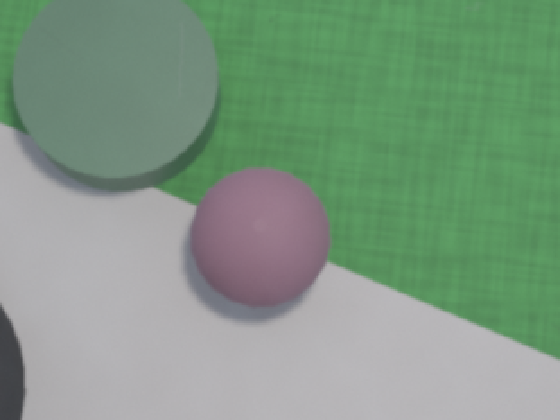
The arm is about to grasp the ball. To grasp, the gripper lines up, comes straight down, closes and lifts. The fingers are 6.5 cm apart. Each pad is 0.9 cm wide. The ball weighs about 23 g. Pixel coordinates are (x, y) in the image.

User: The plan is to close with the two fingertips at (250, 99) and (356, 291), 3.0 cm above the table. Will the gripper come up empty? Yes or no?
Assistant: Yes
